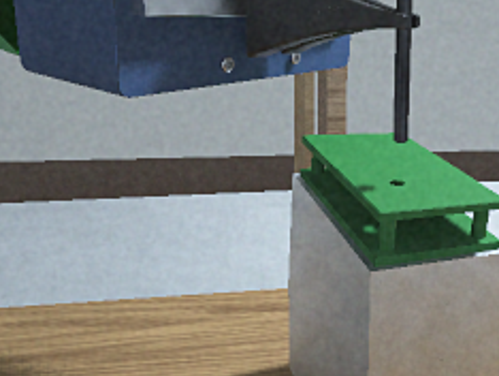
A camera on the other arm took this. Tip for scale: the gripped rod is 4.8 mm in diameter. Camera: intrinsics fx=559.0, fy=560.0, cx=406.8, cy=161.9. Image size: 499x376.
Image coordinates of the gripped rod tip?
(400, 141)

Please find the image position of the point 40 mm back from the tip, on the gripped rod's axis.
(404, 9)

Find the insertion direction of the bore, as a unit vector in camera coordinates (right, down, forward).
[-0.10, 0.95, 0.30]

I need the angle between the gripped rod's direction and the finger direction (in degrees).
85.9 degrees

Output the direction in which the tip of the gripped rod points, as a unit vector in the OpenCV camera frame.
[-0.03, 0.96, 0.29]

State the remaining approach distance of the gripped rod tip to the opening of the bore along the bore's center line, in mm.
13.5 mm

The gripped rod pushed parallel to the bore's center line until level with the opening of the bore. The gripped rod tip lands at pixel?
(396, 181)

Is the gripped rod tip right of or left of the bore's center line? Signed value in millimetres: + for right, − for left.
-0.1

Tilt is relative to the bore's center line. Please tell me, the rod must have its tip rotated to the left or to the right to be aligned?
To the left.
